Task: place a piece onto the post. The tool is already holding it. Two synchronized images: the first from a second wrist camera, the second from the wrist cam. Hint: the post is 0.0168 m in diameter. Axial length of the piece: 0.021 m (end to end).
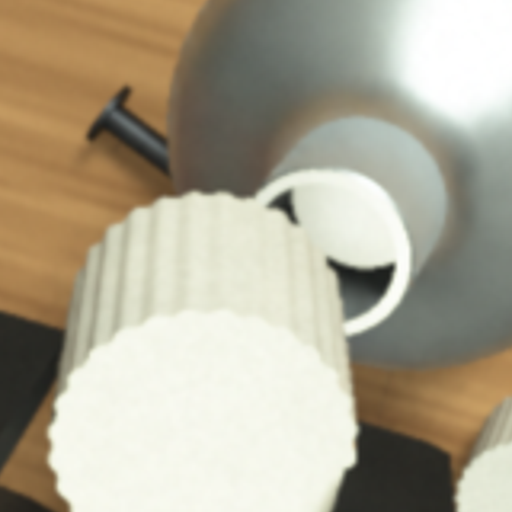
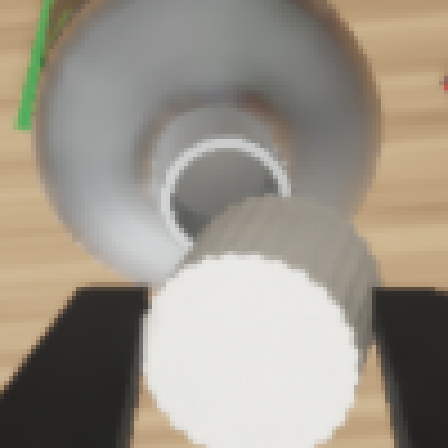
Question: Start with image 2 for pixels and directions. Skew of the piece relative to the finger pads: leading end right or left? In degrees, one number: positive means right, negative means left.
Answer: +11
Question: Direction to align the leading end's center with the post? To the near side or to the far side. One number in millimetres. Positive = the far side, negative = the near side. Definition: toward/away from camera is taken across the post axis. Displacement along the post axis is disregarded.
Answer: -3.4
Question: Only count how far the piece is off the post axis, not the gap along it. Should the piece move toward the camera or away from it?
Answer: toward
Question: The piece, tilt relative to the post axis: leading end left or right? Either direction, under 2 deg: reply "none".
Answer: Right
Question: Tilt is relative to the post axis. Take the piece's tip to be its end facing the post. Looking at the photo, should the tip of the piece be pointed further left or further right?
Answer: It should be pointed further left.
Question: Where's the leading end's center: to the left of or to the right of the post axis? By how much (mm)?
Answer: Right, 3.3 mm
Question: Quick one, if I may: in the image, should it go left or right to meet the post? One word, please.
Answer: left
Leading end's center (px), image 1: (207, 315)
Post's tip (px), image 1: (323, 254)
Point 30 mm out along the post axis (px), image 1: (231, 381)
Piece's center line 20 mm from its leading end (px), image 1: (204, 440)
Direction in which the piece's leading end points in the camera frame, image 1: [-0.17, -0.40, 0.90]
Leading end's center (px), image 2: (283, 287)
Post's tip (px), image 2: (225, 200)
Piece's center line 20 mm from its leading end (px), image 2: (248, 356)
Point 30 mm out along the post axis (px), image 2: (249, 282)
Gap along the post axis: 25.2 mm
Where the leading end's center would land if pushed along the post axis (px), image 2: (259, 217)
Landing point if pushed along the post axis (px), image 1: (287, 216)
